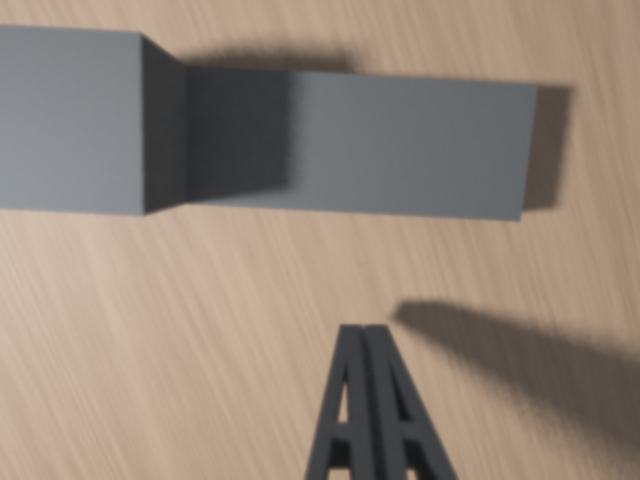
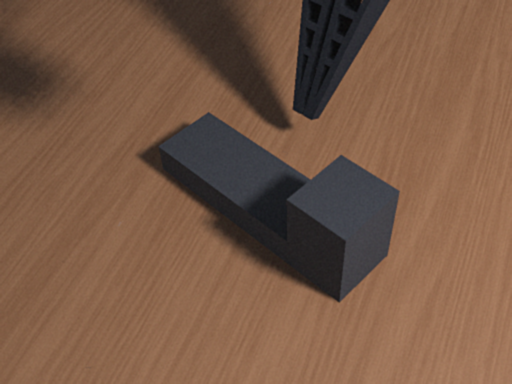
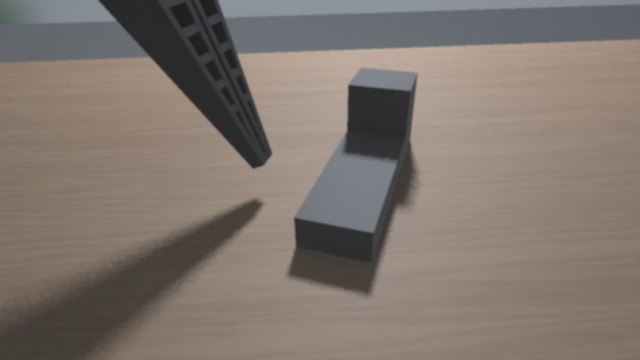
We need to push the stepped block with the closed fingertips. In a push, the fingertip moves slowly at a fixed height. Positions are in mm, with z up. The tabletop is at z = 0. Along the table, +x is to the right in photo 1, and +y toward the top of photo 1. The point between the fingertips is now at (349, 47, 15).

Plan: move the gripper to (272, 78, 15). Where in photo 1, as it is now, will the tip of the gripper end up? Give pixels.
(28, 201)

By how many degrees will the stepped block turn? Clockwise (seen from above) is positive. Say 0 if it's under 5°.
0
